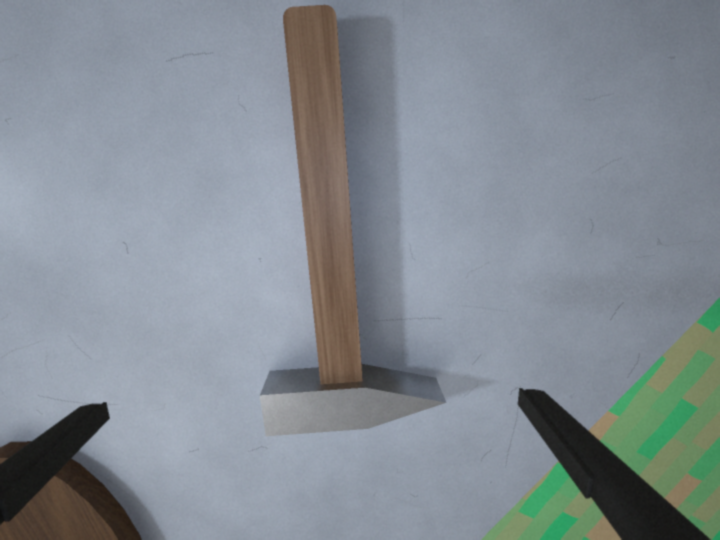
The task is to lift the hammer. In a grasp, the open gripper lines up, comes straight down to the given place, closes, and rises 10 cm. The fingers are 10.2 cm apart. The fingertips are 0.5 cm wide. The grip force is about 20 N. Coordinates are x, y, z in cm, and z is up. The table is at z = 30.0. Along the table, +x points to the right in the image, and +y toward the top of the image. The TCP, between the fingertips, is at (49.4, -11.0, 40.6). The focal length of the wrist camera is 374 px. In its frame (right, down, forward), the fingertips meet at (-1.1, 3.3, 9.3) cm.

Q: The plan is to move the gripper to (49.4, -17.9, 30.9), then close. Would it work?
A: No.

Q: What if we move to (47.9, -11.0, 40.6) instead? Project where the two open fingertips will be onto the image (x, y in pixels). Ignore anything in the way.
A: (49, 410) and (461, 396)

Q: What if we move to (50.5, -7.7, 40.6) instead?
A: (135, 283) and (581, 271)

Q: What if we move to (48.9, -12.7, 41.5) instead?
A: (77, 499) and (507, 483)

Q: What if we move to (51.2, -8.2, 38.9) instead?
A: (198, 281) and (565, 271)

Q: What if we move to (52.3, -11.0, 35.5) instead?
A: (271, 326) and (535, 318)
